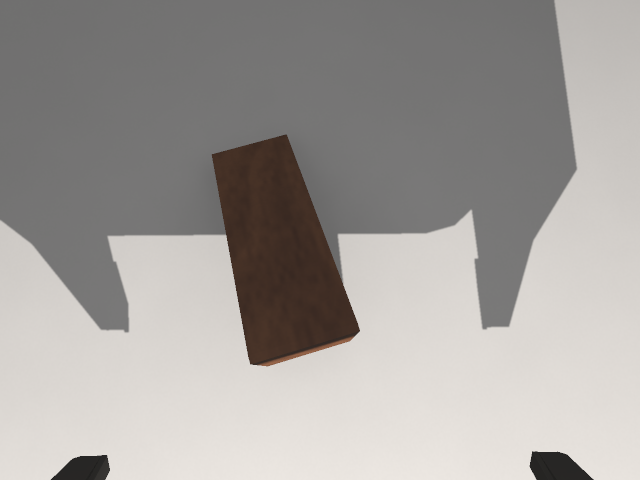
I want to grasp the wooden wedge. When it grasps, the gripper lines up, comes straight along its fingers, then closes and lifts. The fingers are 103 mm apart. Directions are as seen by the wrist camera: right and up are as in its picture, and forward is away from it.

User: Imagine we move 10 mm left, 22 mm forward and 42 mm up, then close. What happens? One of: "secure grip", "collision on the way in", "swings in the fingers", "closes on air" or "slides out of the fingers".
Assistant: secure grip

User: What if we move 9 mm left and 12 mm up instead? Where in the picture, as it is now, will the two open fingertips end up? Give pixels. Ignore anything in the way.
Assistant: (72, 411) and (493, 407)

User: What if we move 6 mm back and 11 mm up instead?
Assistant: (98, 425) and (541, 421)

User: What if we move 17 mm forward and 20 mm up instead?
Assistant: (135, 361) and (503, 358)
